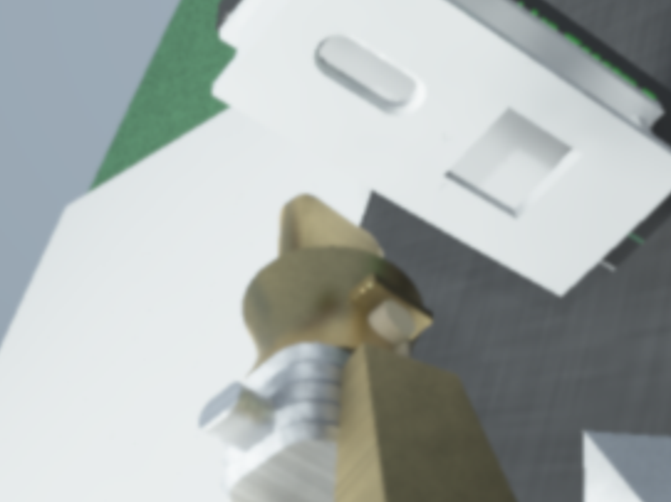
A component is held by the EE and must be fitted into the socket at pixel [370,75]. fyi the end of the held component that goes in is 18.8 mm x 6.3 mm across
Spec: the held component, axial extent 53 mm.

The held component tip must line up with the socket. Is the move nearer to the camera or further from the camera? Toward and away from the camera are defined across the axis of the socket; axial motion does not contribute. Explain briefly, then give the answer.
Tip at x=332, y=226, socket at x=370, y=75
Gap along the axis ≈ 29.1 mm
Pushed straight in, it lands at x=327, y=121
Its miss has a component of 42.3 px further from the camera
Scale that way ≈ 4.93 px/mm
Offset = 42.3 / 4.93 = 8.6 mm
=> Nearer
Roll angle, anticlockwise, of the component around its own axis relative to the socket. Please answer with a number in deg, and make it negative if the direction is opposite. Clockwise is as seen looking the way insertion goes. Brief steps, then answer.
Across its tip, its midline runs from x=292, y=198 to x=370, y=253
Matched to the socket, that would run from x=289, y=201 to x=373, y=250
So it's rolled about 5° clockwise
=> -5
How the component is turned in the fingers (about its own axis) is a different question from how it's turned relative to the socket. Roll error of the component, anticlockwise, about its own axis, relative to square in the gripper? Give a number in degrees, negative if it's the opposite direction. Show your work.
Across its tip, its midline runs from x=292, y=198 to x=370, y=253
Square in the fingers, that would run from x=285, y=206 to x=378, y=245
So it's rolled about 14° clockwise
=> -14
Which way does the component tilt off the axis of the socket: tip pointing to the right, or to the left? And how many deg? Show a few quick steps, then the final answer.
Tip at x=332, y=226
30 mm back along its center line: x=333, y=365
If it were straight, that would be at x=339, y=368
The difference has a component of 4.9 px to the left
At about 7.73 px/mm, that's 4.9 / 7.73 = 0.6 mm
Its back end leans asin(0.6 / 30) = 1° that way, so its tip points to the right
=> Right, 1 deg
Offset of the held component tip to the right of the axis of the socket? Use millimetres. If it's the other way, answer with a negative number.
-7.9
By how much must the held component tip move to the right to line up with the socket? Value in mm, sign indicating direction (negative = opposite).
7.9
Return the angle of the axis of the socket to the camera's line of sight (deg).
31 deg
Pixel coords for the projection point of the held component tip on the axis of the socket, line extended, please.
x=381, y=177
